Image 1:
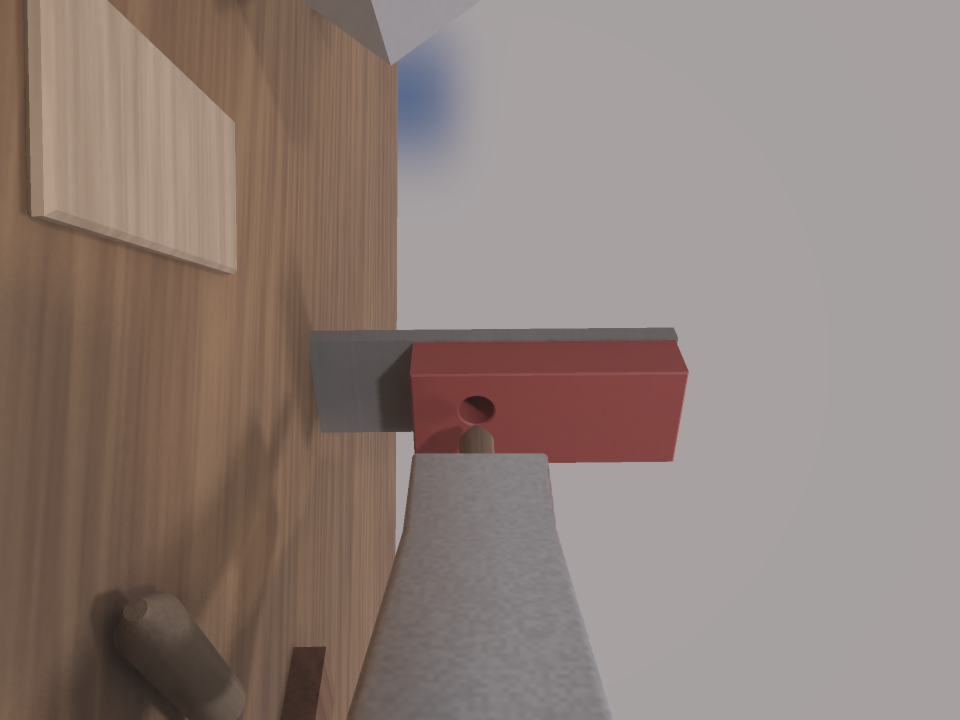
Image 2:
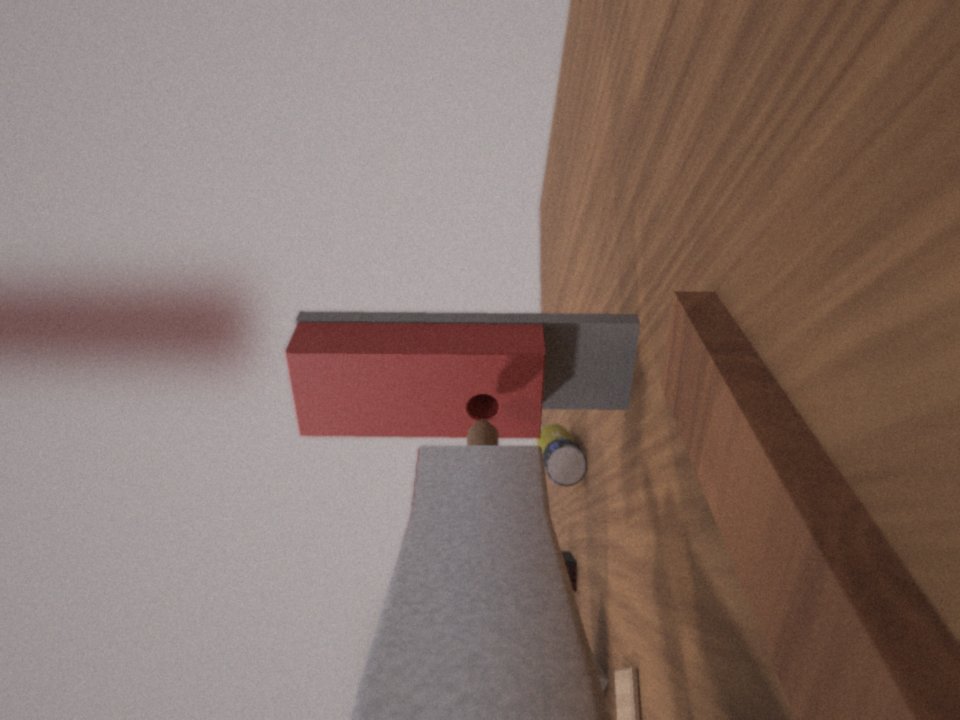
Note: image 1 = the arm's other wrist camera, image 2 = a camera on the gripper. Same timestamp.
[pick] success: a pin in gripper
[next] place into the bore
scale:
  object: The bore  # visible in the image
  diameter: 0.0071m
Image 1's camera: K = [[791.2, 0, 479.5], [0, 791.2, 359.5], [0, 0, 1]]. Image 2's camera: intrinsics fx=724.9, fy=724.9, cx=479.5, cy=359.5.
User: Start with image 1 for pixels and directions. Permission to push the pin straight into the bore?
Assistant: Yes. It's lined up and straight, so guide it straight in.
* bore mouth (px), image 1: (476, 411)
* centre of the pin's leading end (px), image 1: (476, 429)
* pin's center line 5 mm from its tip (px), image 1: (476, 445)
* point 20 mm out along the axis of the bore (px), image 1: (477, 477)
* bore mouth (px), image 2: (483, 407)
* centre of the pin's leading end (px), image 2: (483, 422)
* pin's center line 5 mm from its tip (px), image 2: (482, 437)
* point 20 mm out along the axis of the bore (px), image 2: (481, 468)
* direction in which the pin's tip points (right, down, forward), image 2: [0.02, -0.55, 0.83]
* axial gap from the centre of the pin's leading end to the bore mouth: 5.6 mm
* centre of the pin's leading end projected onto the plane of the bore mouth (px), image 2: (483, 407)
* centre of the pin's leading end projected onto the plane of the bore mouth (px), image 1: (476, 411)
